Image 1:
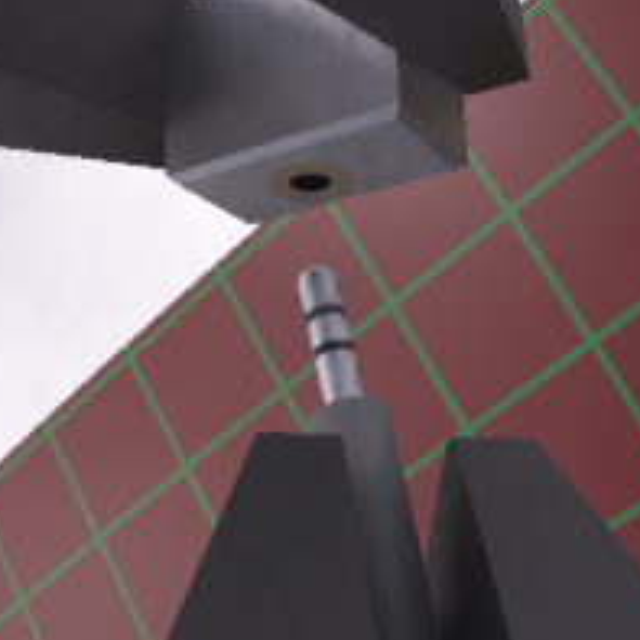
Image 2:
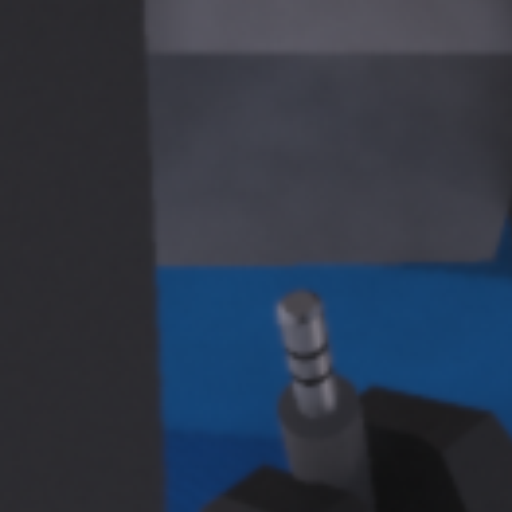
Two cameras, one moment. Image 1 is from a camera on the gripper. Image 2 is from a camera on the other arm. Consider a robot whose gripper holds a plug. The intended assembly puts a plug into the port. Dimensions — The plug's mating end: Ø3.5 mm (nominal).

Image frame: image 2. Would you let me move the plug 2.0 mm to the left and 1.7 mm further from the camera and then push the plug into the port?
Not yet. Swing the plug's rear end 12.8 degrees to the left, pivoting on its tip. Then make that move, and slide it straight in.
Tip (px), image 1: x=315, y=273
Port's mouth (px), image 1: x=310, y=182
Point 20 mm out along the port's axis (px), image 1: x=314, y=383
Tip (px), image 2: x=299, y=303
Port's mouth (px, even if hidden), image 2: x=288, y=192
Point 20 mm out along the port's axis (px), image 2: x=264, y=355
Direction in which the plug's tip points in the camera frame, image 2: [-0.22, -0.74, -0.63]
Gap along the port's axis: 10.4 mm
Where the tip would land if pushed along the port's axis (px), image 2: x=313, y=213
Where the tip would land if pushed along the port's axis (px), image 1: x=313, y=170
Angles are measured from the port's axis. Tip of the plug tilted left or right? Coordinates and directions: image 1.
Left
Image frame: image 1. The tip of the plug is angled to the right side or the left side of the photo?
It is angled to the left side.
